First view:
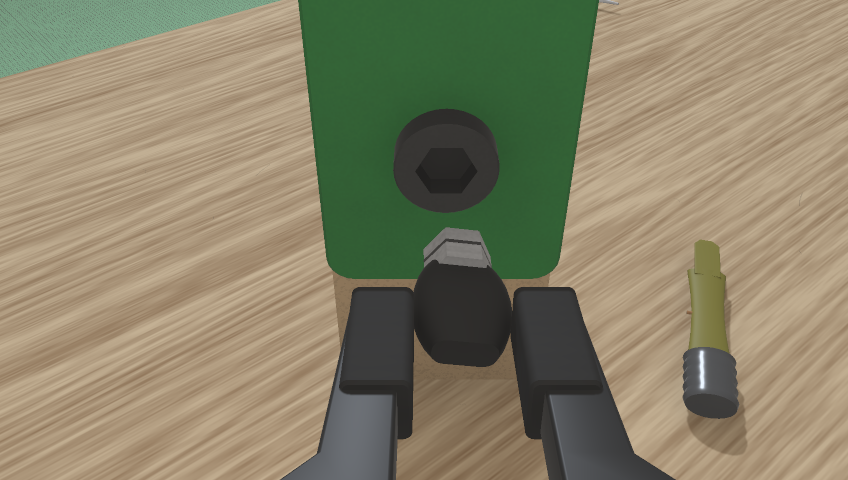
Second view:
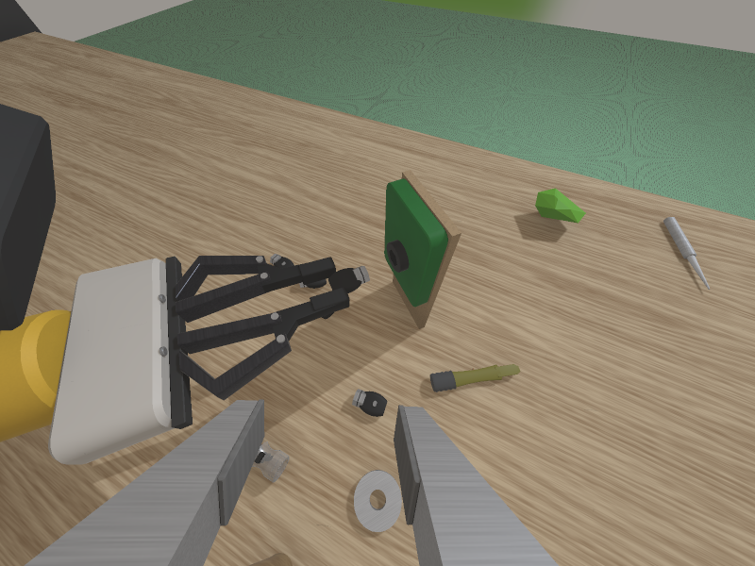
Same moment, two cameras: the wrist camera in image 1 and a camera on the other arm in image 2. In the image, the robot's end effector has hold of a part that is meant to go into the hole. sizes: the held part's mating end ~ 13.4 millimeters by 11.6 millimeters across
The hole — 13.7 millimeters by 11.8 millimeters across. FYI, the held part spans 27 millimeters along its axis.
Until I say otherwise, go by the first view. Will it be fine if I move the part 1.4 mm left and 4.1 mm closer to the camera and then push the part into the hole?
Not yet. Turn the part 8 degrees counterclockwise, as seen from its rear end. Then make that move, and guide it straight in.
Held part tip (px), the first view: (456, 250)
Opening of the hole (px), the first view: (446, 171)
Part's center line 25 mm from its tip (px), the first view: (464, 344)
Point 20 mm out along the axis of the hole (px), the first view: (448, 228)
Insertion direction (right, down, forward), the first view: [0.00, -0.63, 0.78]
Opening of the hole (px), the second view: (393, 257)
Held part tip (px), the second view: (366, 272)
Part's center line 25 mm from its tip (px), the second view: (333, 285)
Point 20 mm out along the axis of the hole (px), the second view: (367, 267)
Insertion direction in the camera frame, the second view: [0.91, -0.35, 0.21]
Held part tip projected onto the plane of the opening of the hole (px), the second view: (393, 262)
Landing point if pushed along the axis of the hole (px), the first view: (453, 186)
